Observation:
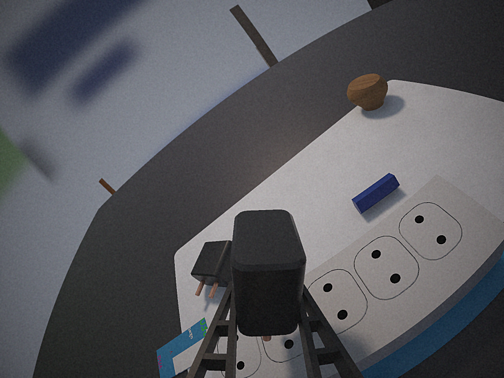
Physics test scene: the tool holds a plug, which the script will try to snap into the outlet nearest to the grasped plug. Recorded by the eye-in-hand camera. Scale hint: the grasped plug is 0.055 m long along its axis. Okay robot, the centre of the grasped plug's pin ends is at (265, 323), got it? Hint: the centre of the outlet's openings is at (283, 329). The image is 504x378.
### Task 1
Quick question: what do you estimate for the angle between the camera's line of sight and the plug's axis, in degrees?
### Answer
37 deg
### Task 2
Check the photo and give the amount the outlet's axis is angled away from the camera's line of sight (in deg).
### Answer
32 deg
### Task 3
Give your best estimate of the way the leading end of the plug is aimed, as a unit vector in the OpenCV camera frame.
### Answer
[0.03, 0.92, 0.38]
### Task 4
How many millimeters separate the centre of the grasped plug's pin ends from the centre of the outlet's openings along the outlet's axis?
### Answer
17.3 mm
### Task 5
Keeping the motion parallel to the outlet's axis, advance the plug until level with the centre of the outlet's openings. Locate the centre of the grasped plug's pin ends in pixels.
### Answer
(282, 332)
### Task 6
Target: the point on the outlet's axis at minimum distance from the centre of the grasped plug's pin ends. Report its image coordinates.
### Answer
(267, 320)
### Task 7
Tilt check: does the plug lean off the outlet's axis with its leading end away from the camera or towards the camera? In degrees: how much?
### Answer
away, 16 deg
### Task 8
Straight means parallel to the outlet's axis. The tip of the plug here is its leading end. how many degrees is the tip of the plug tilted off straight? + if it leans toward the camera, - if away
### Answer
-16°
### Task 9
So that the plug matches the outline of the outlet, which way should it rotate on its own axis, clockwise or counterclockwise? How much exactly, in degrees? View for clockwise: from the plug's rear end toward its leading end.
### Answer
counterclockwise, 9 deg
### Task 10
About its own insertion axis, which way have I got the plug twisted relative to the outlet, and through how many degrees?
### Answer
Clockwise, through 9 degrees.
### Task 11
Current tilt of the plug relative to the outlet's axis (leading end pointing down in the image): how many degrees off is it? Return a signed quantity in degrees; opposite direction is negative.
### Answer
32
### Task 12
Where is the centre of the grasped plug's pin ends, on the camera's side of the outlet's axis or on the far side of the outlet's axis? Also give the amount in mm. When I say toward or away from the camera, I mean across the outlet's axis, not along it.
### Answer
far side, 0.3 mm
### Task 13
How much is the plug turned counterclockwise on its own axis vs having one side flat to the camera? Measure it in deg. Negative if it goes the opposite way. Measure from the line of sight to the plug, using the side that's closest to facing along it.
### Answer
3
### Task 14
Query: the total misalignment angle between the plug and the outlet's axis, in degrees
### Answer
35 deg
